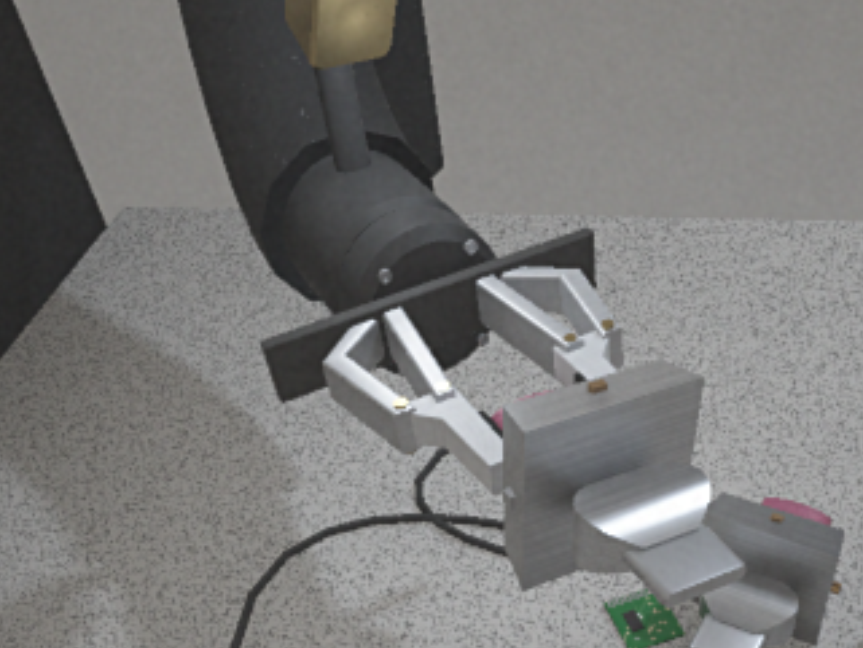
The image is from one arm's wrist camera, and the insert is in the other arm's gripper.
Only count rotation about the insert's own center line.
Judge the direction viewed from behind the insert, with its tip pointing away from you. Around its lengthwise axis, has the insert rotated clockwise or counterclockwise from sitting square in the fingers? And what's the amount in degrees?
counterclockwise, 6°
